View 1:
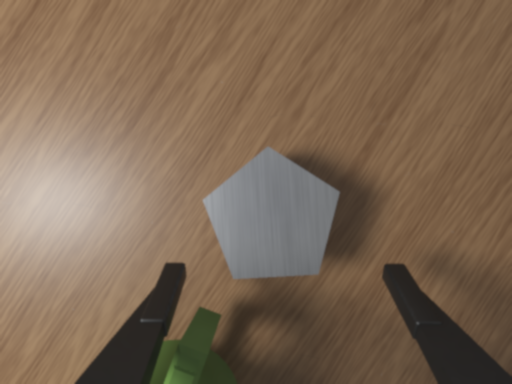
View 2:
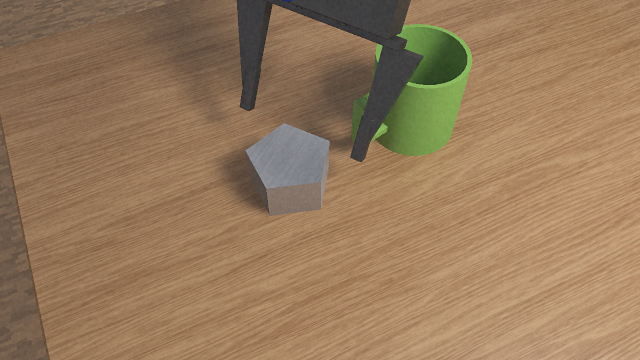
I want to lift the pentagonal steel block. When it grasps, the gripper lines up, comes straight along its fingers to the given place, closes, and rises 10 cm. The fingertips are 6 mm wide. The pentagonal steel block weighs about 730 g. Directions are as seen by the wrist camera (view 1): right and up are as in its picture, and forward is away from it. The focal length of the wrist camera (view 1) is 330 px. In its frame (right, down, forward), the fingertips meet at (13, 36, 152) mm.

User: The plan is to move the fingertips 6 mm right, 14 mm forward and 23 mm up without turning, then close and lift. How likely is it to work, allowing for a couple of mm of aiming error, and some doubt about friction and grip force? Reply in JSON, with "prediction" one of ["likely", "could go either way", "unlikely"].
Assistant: {"prediction": "likely"}

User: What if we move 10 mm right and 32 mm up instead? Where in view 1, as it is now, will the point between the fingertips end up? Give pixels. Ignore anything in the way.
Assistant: (305, 200)

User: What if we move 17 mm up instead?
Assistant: (283, 232)

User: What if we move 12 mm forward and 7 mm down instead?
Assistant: (281, 279)

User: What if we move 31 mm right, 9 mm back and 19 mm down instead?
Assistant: (356, 319)

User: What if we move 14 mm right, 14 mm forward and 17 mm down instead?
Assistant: (309, 298)

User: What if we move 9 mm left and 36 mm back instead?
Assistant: (266, 294)

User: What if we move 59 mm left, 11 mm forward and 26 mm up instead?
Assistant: (161, 212)
